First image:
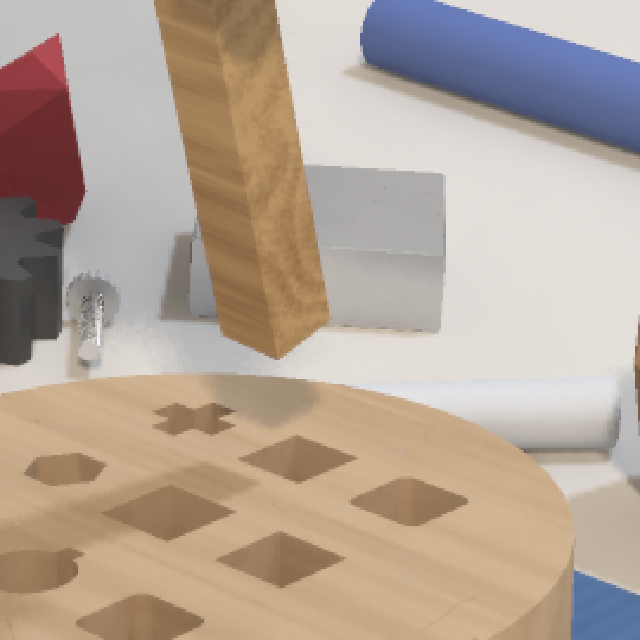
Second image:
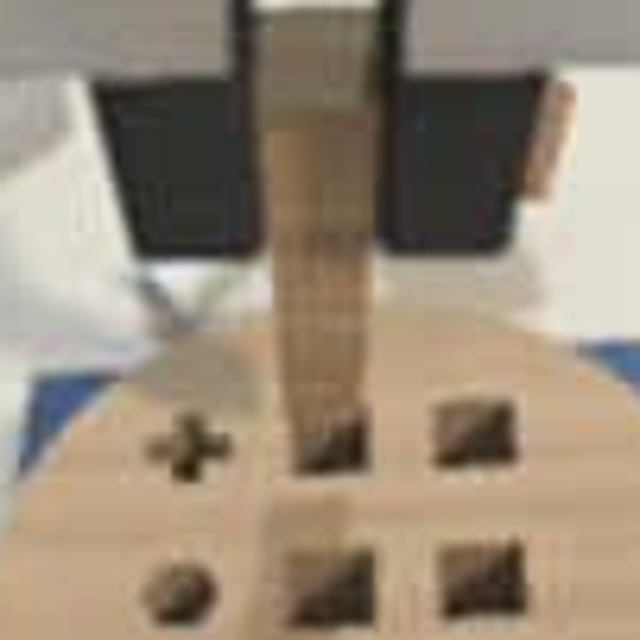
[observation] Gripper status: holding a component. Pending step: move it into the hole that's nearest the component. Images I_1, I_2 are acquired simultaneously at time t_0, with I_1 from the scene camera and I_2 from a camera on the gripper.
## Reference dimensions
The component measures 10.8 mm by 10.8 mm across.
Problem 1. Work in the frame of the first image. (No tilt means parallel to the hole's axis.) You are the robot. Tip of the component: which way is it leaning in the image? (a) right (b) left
a

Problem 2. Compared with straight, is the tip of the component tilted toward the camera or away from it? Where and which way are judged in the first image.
The tip is tilted 16° away from the camera.

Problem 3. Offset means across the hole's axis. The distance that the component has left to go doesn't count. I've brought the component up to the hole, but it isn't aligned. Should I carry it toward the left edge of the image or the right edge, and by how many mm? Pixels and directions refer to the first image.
The right edge, 2.9 mm

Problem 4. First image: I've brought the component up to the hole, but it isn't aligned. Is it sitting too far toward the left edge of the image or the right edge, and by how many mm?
The left edge, 2.9 mm

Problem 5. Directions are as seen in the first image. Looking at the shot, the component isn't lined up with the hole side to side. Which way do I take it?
Right

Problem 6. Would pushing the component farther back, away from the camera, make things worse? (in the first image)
No

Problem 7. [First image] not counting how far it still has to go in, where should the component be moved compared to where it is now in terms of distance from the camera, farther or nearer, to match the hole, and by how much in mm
farther, 4.5 mm

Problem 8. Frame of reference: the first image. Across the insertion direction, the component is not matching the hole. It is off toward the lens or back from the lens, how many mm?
Toward the lens, 4.5 mm.
